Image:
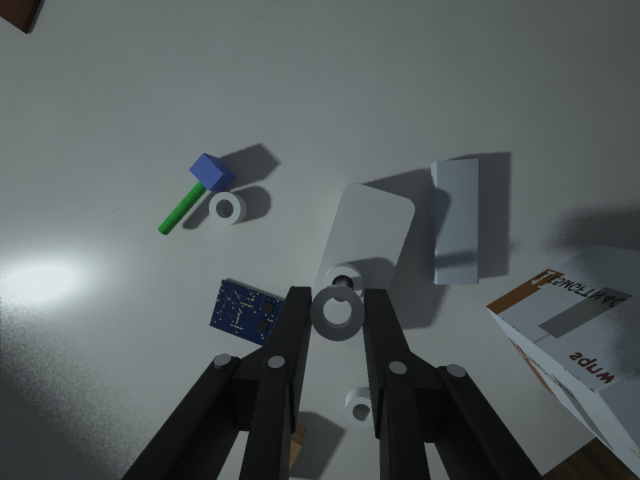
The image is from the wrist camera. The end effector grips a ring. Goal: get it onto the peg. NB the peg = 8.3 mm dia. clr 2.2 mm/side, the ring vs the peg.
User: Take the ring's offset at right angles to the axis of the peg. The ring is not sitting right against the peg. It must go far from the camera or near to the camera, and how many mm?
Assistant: Near to the camera, by 1.4 mm.

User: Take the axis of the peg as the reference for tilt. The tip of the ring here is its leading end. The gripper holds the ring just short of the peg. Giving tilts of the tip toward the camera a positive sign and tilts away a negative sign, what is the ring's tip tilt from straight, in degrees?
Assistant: -13°

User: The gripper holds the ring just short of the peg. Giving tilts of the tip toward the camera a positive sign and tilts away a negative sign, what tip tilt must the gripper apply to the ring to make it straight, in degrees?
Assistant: +13°

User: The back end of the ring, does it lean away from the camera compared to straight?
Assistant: No
